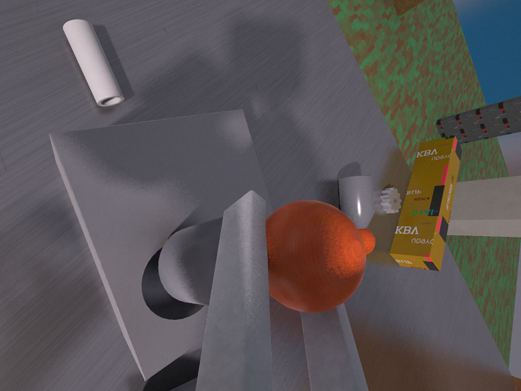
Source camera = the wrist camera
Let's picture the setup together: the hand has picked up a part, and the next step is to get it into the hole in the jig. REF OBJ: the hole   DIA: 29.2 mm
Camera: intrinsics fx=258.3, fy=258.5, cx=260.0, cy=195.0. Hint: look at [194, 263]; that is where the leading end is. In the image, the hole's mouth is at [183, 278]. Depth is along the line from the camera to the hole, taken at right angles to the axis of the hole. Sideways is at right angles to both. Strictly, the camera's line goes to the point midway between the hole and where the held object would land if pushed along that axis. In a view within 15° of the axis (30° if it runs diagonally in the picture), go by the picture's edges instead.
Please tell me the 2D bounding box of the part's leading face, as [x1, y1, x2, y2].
[159, 228, 223, 300]
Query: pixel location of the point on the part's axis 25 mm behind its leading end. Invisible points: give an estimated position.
[233, 260]
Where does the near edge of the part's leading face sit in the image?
[162, 249]
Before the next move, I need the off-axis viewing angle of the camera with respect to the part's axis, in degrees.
28
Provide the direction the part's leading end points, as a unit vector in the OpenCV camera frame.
[-0.66, 0.23, 0.71]
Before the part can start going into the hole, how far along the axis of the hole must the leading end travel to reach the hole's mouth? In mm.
3.1 mm
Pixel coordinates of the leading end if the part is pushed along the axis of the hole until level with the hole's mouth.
[191, 262]
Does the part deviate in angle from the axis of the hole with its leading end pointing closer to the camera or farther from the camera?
closer
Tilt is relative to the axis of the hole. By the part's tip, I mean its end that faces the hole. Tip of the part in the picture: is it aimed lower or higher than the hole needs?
lower
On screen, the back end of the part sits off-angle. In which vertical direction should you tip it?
Down
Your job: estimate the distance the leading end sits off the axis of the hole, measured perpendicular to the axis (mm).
6.5
